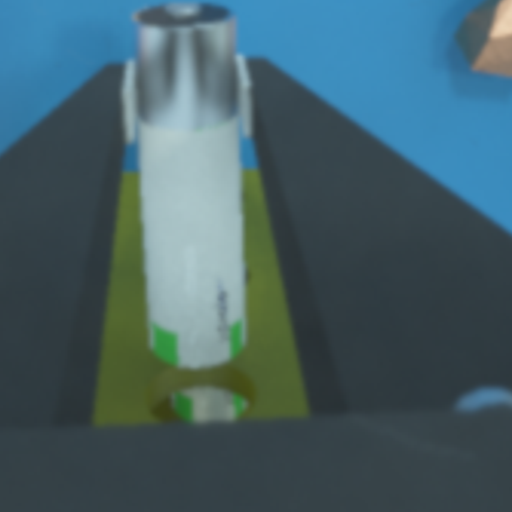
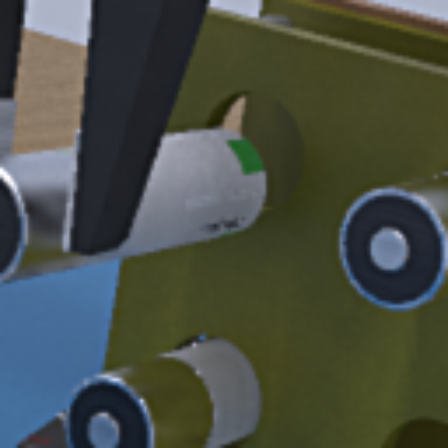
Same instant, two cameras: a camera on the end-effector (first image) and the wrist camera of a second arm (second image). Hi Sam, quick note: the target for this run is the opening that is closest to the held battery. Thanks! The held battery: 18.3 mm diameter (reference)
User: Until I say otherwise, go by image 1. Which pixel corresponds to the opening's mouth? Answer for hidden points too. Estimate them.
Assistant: [200, 394]

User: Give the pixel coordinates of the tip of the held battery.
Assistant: [197, 340]

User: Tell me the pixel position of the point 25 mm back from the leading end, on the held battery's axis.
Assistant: [192, 221]

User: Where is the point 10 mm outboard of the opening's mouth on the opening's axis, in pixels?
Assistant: [198, 347]

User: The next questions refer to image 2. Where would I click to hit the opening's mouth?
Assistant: [251, 151]

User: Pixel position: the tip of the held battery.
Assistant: [222, 181]

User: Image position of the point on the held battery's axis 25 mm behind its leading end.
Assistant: [137, 196]

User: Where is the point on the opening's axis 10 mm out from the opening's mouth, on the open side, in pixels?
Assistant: [220, 157]

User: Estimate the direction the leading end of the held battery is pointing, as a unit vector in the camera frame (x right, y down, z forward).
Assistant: [0.56, -0.03, 0.82]

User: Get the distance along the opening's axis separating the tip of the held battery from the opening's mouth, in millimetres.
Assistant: 9

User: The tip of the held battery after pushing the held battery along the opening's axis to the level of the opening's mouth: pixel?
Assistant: [249, 175]

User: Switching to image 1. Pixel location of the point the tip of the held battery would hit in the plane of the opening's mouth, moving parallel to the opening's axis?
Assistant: [199, 380]

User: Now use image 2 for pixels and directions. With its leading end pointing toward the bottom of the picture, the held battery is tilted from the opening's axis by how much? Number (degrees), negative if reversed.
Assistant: 1

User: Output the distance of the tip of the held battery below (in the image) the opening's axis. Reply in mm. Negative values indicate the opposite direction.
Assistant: 4

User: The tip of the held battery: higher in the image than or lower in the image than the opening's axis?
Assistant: lower

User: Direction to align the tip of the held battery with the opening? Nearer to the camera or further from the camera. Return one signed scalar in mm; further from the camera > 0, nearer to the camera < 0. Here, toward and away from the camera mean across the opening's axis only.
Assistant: -1
